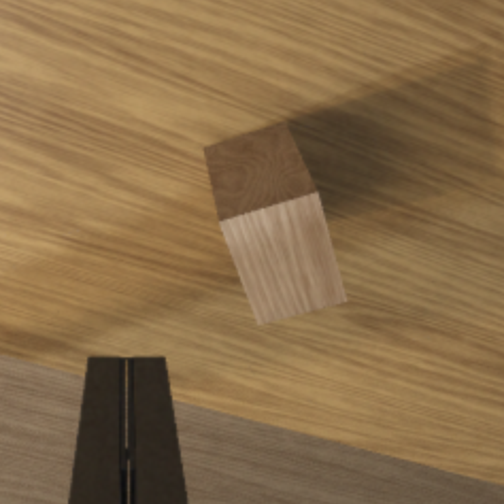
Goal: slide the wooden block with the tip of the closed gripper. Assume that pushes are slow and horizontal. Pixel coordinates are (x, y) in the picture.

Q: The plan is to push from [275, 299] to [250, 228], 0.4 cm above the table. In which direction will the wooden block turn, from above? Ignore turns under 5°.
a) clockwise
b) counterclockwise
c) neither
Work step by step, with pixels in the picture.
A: In the picture, it goes mostly up.
The center of mass is at [271, 221]. Projected to the push's height, it's at [261, 189].
The push's line passes left of the center of mass.
Pushing up, left of the center of mass, turns it clockwise.
Answer: a
